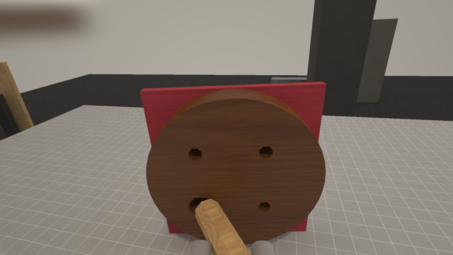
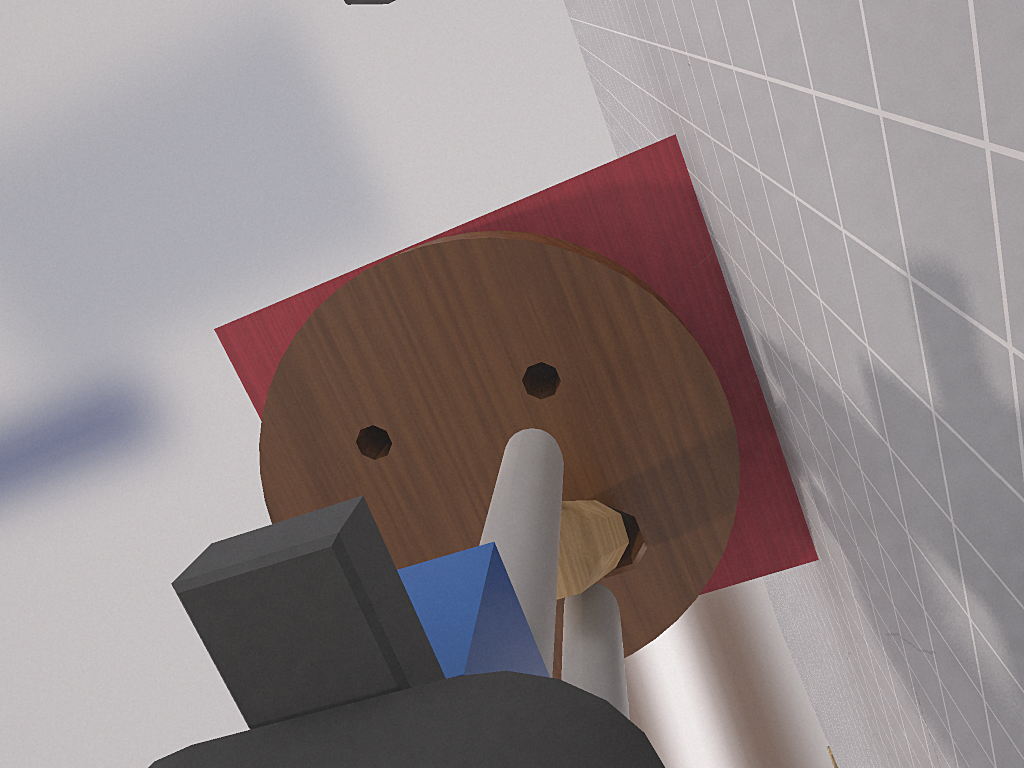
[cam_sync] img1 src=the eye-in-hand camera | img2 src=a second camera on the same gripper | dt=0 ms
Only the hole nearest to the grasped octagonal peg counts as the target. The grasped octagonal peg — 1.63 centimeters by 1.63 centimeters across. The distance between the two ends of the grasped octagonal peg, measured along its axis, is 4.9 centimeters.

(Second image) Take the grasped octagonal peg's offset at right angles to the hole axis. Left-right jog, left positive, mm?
-3.6 mm
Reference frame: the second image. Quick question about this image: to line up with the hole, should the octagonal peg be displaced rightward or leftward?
It should be displaced rightward.
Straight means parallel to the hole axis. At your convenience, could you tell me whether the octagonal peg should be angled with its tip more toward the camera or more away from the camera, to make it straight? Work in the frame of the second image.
Toward
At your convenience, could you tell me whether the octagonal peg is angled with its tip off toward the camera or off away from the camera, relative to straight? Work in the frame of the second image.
Away
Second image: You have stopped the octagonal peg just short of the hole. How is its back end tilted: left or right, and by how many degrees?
Left, 8°
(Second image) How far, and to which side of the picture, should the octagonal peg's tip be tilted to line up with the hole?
8° to the left
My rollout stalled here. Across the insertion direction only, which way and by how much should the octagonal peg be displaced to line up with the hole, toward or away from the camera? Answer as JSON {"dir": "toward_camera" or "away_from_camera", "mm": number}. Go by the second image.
{"dir": "away_from_camera", "mm": 3.4}
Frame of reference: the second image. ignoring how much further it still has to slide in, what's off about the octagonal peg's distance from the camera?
it's too close
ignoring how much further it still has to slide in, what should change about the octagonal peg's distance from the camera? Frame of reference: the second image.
make it farther
